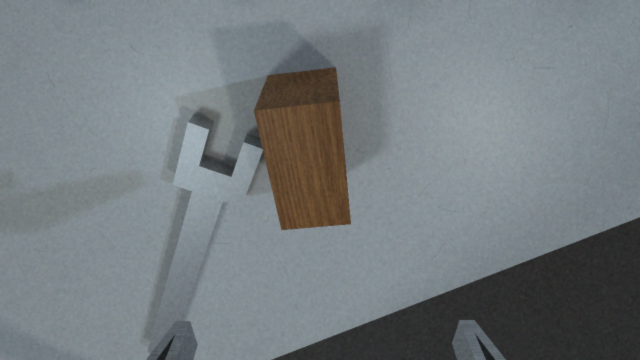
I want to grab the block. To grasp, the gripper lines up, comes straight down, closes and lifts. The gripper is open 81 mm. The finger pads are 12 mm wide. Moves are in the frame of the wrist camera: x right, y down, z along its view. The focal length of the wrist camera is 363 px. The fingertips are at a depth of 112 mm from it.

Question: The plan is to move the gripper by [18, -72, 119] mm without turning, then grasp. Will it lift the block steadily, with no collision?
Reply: No.

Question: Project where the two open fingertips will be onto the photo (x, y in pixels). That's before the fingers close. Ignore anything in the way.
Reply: [286, 141] and [413, 140]

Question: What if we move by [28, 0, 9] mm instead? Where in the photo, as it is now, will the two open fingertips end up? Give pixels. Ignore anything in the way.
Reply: [286, 321] and [529, 320]

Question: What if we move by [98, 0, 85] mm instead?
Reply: [427, 267] and [577, 266]

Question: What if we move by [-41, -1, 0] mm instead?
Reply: [62, 329] and [323, 328]

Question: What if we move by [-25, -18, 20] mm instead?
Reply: [142, 261] and [365, 259]

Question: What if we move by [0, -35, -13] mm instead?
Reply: [177, 226] and [474, 225]

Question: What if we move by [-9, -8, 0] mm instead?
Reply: [164, 306] and [426, 304]

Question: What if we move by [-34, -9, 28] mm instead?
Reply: [132, 279] and [341, 278]
